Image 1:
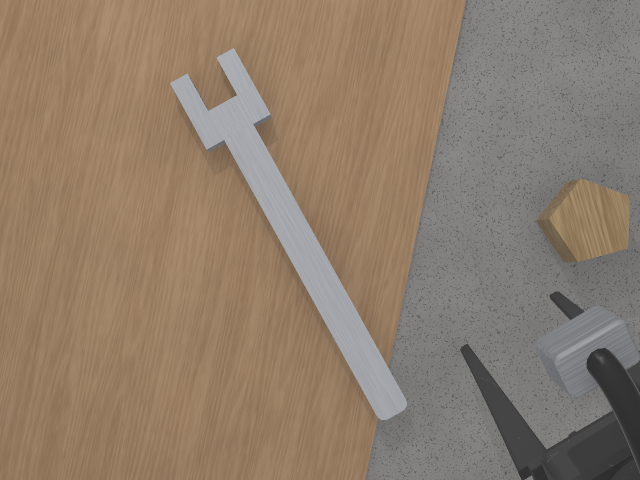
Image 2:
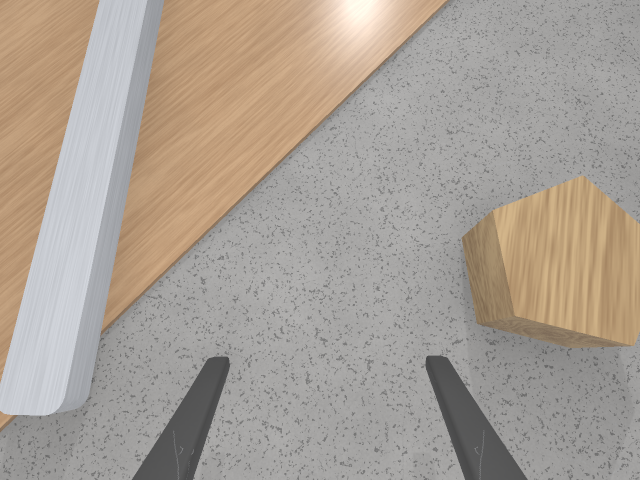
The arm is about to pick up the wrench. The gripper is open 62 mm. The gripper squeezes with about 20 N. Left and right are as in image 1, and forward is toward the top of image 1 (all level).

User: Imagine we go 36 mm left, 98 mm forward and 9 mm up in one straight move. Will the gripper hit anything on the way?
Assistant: No.
